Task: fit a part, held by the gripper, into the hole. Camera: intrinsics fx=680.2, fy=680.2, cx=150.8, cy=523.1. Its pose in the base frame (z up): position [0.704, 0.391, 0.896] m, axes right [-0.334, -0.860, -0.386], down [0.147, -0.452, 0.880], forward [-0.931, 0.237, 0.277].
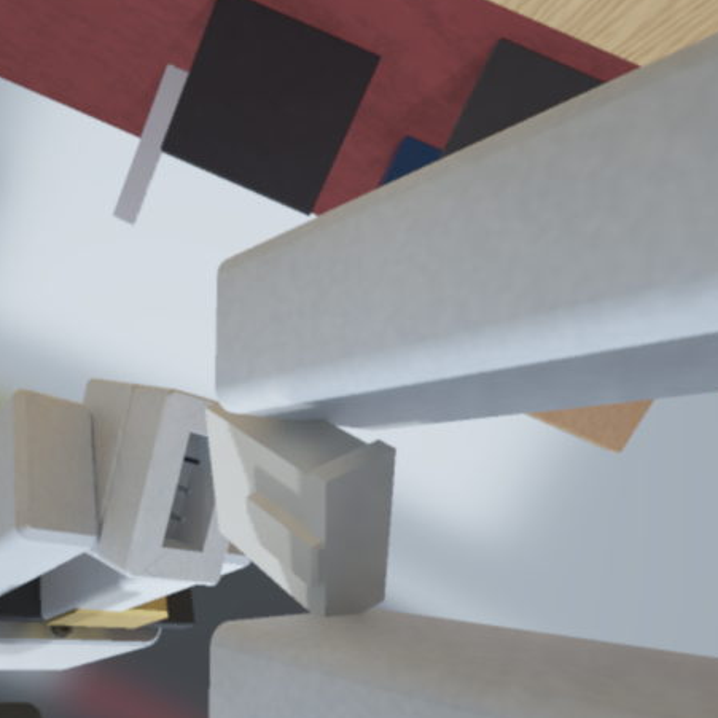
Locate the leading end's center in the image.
(237, 460)
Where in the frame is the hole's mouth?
(196, 493)
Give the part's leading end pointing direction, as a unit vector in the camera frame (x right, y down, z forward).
[-0.47, -0.48, 0.74]
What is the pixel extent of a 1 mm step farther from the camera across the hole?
5.7
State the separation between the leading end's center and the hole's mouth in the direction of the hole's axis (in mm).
18.5
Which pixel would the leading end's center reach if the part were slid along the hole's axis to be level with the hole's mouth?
(145, 437)
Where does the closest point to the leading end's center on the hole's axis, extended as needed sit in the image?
(291, 525)
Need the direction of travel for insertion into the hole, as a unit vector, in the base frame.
[-0.61, 0.76, 0.22]
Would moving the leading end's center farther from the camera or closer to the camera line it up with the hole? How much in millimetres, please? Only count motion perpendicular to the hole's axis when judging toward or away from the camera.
10.8 mm farther
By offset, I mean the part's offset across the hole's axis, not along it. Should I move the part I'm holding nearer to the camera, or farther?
I should move it farther.
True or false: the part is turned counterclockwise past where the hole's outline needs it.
True
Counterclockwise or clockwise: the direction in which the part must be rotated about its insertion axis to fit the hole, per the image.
clockwise
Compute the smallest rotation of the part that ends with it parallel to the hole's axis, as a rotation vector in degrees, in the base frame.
[12, 9, 2]
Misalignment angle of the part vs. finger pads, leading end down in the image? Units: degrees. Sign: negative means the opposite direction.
-28
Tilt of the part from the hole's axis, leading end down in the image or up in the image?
Up
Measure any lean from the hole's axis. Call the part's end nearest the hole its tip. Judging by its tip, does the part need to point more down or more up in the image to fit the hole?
down
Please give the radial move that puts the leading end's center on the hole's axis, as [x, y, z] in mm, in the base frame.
[-7.6, -7.6, 5.2]
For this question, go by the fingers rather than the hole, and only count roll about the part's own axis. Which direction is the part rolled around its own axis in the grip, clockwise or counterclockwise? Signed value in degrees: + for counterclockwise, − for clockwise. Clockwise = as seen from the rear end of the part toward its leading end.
27
